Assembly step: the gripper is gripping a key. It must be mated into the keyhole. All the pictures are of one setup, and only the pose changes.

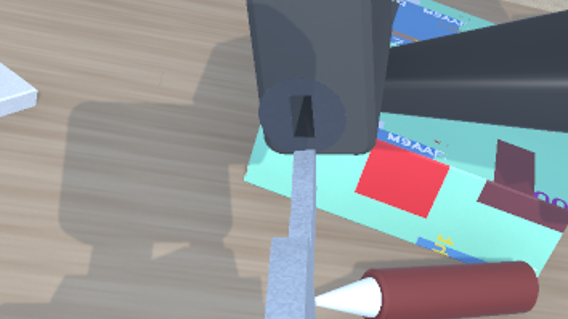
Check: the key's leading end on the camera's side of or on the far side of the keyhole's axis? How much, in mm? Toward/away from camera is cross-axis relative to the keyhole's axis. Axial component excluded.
camera's side, 1.4 mm
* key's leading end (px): x=305, y=156

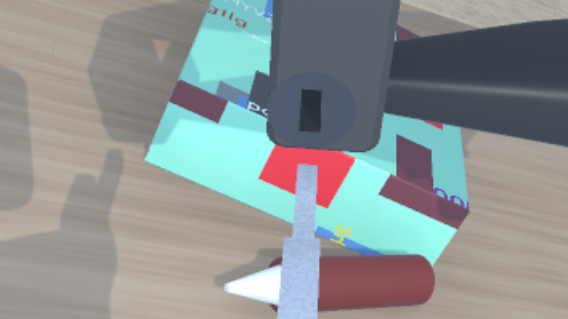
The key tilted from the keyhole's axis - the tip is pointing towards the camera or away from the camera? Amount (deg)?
away, 4°
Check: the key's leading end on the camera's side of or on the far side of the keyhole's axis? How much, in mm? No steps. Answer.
far side, 2.2 mm
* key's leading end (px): x=307, y=170

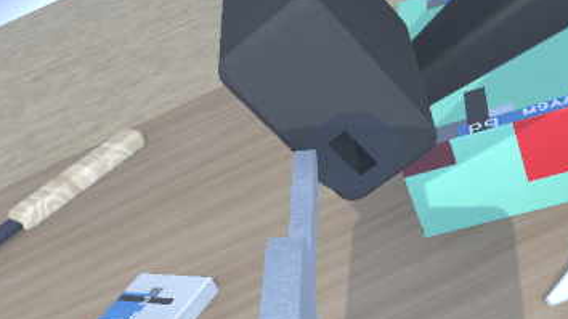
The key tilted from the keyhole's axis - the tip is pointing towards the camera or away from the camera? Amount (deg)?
towards, 3°
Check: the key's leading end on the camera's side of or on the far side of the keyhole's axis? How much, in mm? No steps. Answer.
camera's side, 1.1 mm
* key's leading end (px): x=306, y=156

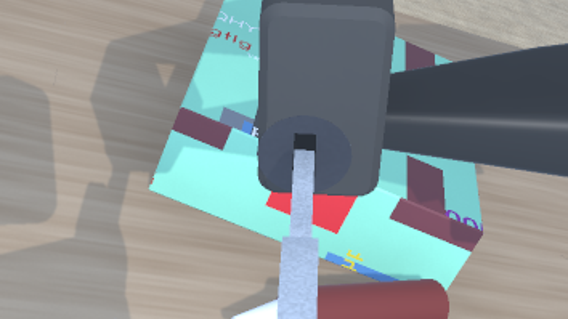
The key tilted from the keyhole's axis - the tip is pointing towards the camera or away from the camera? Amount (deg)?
0°
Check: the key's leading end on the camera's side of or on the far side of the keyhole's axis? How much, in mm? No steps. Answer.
0.0 mm
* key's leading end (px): x=304, y=156

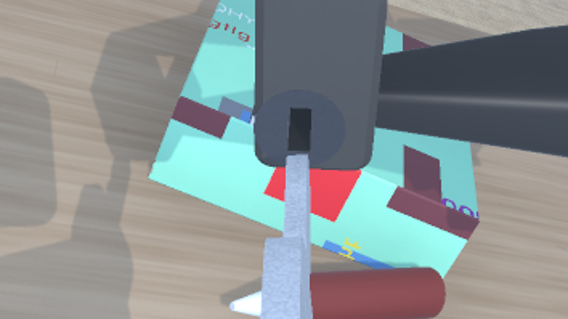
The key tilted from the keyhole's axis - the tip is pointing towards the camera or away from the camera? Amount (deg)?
away, 1°
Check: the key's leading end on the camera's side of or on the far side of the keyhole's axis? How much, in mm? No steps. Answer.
far side, 1.4 mm
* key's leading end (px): x=298, y=160

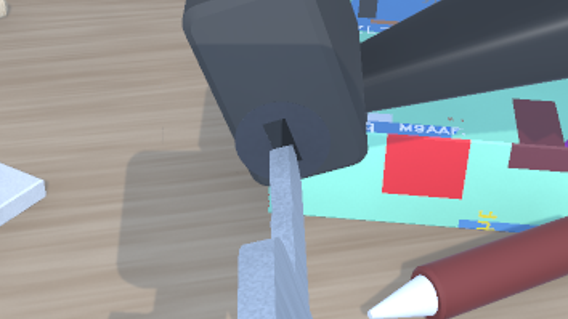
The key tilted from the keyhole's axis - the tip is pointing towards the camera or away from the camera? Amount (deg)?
0°
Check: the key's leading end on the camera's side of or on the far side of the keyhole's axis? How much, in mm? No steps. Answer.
far side, 1.4 mm
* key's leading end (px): x=284, y=152

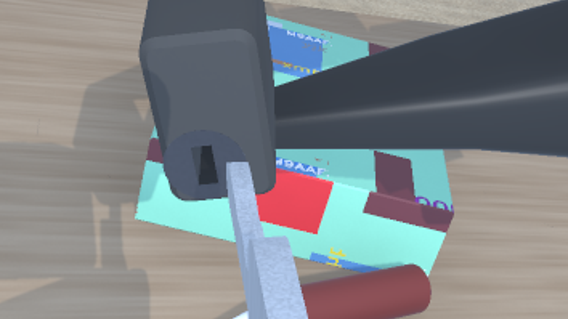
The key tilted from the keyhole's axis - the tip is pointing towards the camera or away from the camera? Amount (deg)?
away, 2°
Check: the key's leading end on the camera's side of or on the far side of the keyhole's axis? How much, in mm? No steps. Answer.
camera's side, 9.8 mm
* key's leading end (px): x=235, y=168

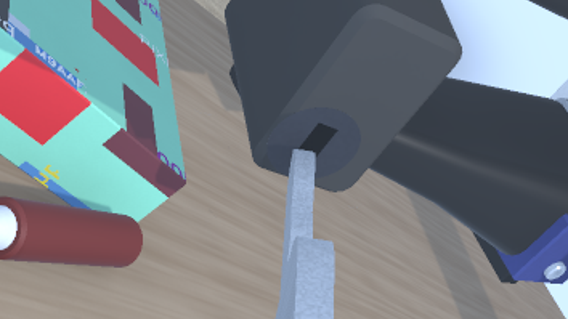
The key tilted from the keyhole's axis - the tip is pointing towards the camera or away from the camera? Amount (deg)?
away, 10°
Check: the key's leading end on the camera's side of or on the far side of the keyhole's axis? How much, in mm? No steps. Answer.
far side, 1.0 mm
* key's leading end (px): x=301, y=156
